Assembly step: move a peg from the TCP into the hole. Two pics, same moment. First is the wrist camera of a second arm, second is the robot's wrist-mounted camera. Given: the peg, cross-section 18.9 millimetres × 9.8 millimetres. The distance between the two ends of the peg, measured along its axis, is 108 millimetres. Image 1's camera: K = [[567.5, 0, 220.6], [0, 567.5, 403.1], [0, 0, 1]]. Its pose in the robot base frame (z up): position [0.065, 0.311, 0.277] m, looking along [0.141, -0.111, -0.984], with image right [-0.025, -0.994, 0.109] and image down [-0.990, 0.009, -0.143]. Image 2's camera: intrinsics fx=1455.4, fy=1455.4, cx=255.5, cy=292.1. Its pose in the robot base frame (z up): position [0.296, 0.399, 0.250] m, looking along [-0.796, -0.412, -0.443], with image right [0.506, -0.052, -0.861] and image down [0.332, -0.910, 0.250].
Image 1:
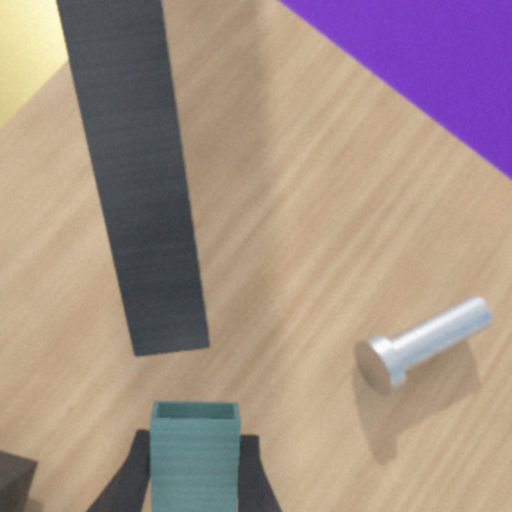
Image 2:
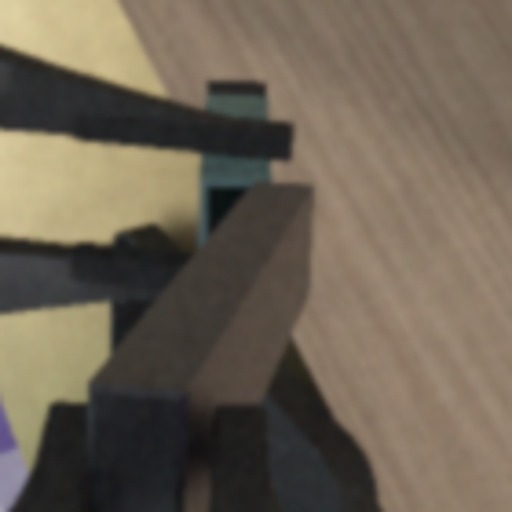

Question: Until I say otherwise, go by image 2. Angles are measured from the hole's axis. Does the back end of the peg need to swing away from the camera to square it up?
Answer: Yes

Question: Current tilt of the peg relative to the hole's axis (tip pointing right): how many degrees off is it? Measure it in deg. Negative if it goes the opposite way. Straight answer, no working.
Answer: 9

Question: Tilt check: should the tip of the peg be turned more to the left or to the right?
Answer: left

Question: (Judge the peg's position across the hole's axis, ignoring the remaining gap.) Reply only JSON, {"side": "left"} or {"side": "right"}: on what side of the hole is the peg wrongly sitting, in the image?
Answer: {"side": "right"}

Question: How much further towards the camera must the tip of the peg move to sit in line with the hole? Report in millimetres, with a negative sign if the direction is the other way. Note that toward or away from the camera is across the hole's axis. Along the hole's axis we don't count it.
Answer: -5.7

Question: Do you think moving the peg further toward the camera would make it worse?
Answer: Yes
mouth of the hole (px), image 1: x=195, y=410
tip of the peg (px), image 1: x=173, y=345
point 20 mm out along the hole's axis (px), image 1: x=197, y=332
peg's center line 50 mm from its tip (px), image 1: x=134, y=130
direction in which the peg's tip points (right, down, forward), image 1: [0.12, 0.85, 0.52]
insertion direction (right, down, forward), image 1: [-0.03, 0.93, 0.37]
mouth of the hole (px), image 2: x=234, y=237
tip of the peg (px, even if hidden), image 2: x=283, y=237
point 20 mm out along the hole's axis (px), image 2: x=233, y=282
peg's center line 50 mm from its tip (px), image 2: x=233, y=318
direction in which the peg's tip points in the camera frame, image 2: [0.15, -0.26, 0.95]
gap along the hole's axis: 14.4 mm
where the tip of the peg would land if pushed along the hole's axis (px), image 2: x=281, y=206
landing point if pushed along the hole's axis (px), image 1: x=173, y=398
